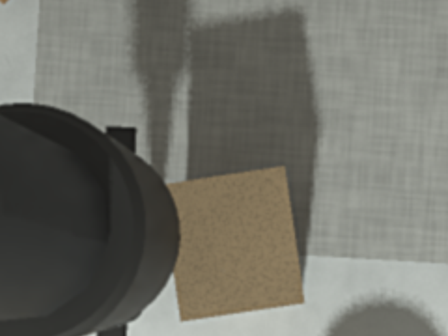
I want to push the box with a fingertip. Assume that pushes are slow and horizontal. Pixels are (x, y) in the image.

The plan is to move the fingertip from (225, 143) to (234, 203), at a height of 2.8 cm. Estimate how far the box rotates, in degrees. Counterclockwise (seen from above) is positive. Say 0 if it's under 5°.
0
